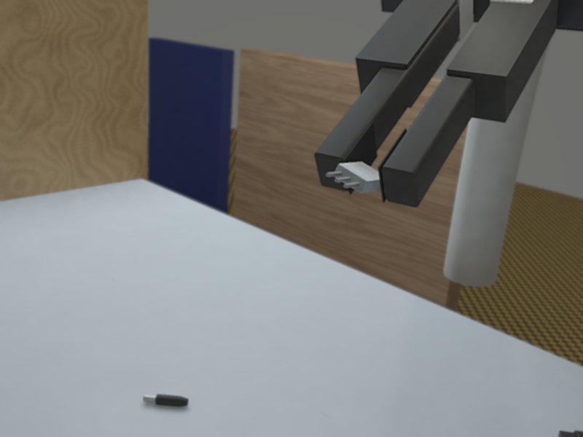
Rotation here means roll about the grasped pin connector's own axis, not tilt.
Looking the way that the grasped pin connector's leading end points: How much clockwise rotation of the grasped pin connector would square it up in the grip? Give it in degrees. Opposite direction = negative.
17.7
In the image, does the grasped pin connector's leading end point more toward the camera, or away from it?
Toward
